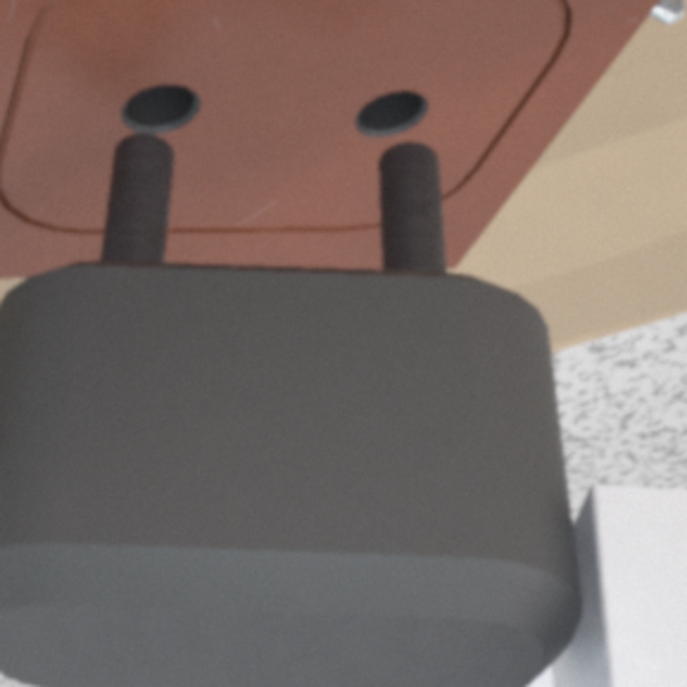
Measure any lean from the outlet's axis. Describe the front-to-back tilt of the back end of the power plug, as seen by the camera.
Leaning toward the camera
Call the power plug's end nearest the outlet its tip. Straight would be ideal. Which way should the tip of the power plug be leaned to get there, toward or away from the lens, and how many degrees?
Toward the lens, 11°
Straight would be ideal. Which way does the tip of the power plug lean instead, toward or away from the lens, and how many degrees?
Away from the lens, 11°
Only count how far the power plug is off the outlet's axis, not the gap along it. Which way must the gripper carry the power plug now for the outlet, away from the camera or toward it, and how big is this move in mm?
Away from the camera, 3.5 mm.
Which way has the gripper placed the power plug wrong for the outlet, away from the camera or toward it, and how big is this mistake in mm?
Toward the camera, 3.5 mm.
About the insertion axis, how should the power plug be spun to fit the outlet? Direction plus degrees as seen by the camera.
CW 16°
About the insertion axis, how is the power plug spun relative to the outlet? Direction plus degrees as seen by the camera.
CCW 16°
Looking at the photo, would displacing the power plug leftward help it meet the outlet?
No
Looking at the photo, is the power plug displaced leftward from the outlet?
Yes
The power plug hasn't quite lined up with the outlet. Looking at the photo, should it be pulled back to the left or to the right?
It should be pulled back to the right.
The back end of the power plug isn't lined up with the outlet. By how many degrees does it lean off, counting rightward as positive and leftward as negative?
-12°
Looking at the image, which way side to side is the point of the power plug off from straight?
Right
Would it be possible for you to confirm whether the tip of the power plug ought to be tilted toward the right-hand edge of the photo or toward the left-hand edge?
It ought to be tilted toward the left-hand edge.
